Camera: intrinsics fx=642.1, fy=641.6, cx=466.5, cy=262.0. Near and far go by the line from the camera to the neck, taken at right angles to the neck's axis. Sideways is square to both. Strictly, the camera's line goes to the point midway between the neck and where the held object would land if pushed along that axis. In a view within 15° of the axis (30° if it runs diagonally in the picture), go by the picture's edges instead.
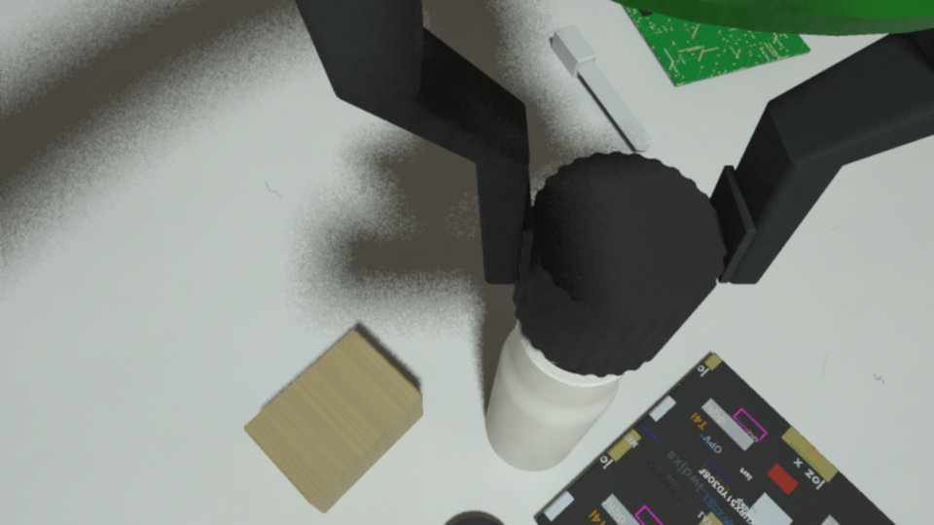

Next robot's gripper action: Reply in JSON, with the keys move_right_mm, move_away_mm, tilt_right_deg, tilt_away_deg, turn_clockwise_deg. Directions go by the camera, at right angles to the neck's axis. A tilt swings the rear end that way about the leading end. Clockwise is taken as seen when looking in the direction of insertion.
{"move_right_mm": 0.2, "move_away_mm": -0.2, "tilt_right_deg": 0, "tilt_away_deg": 0, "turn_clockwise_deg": 0}
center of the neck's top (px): (580, 325)
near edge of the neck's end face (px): (555, 375)
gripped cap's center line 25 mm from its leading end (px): (621, 242)
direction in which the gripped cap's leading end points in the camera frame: [-0.04, 0.47, 0.88]
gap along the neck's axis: 14.1 mm
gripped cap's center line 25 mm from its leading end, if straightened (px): (621, 242)
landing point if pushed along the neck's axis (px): (580, 324)
